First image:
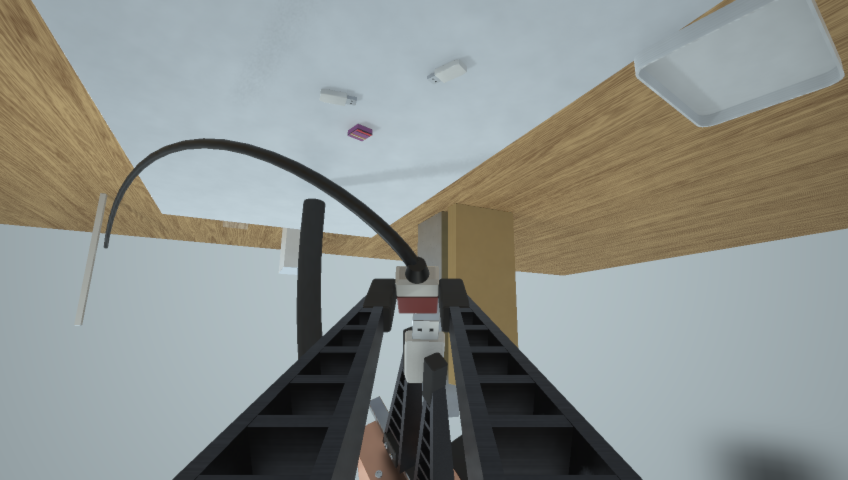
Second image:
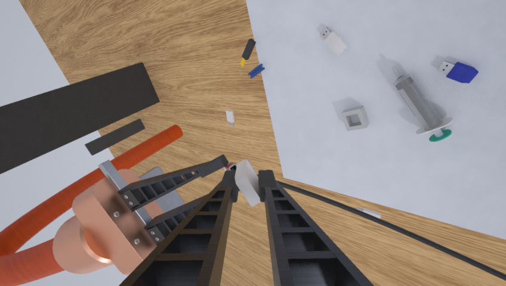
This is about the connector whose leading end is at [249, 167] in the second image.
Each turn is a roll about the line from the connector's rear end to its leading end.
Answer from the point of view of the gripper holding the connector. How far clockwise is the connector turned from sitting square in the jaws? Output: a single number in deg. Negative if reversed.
-30.9
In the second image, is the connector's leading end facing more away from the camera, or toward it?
Away
